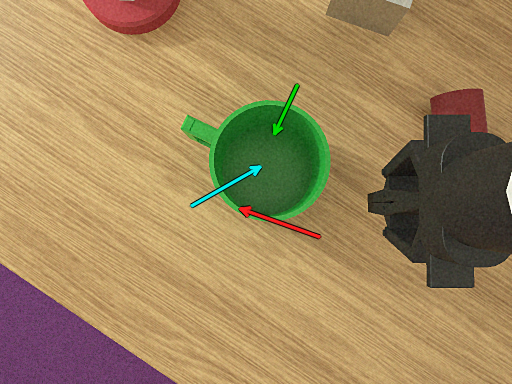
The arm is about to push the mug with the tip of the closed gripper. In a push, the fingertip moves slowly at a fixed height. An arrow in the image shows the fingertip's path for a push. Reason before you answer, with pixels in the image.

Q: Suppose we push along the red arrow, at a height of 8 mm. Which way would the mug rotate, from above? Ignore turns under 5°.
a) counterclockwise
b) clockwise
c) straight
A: Center of mass: [261, 163]
Path: [319, 236] to [241, 209]
Looking along the push, its line passes 41 mm left of the center of mass.
Pushing on the left turns it clockwise.
Answer: b
